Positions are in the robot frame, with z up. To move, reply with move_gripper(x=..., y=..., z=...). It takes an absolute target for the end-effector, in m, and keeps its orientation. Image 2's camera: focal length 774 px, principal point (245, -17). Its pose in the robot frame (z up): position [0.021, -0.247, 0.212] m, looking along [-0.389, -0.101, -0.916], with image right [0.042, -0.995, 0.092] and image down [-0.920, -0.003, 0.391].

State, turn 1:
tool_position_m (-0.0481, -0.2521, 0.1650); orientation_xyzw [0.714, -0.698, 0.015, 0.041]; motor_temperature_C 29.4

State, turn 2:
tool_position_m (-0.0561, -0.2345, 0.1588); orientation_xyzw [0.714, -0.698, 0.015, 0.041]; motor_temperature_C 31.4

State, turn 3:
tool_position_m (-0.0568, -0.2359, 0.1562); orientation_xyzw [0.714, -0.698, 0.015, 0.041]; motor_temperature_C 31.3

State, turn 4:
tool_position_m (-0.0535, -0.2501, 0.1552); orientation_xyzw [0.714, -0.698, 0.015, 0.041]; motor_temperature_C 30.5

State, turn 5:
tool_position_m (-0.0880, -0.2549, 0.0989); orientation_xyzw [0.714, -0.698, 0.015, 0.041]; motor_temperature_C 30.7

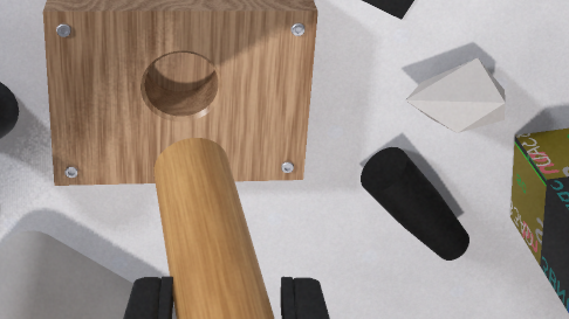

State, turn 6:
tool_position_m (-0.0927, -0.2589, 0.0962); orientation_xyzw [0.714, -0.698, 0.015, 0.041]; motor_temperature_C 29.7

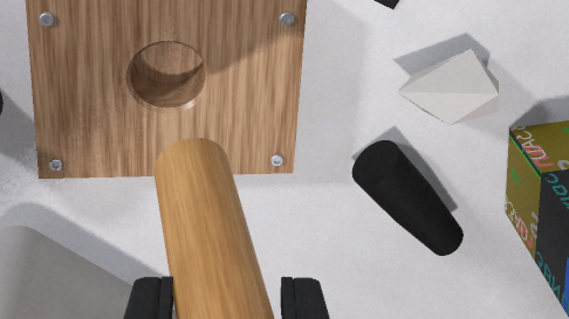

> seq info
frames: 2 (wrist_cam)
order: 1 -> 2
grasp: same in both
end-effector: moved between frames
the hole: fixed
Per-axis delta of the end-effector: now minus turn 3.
(-0.0359, -0.0230, -0.0600)

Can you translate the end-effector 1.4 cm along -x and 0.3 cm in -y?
move_gripper(x=-0.1067, y=-0.2619, z=0.0962)

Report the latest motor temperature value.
29.7 C

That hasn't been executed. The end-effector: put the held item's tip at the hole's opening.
move_gripper(x=-0.0931, y=-0.2535, z=0.0529)
